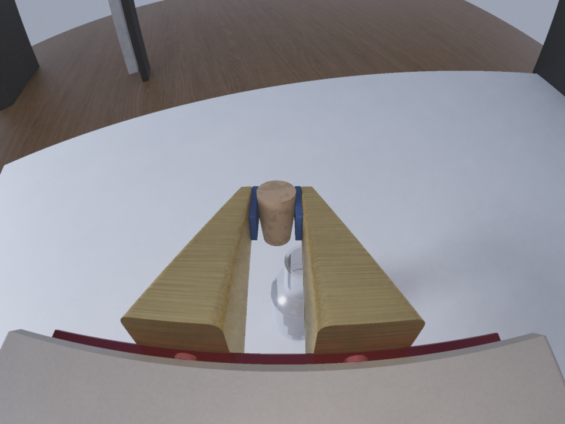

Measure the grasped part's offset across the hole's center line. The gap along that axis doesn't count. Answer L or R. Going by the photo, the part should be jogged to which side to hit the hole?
R

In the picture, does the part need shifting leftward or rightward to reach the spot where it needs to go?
It needs shifting rightward.

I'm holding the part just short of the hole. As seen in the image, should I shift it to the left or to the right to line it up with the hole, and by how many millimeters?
To the right, 11 mm

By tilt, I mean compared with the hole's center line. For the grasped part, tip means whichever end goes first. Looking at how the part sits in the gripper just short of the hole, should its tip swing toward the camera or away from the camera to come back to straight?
Its tip should swing 13° away from the camera.

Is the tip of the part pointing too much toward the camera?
Yes

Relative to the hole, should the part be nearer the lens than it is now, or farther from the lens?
Nearer
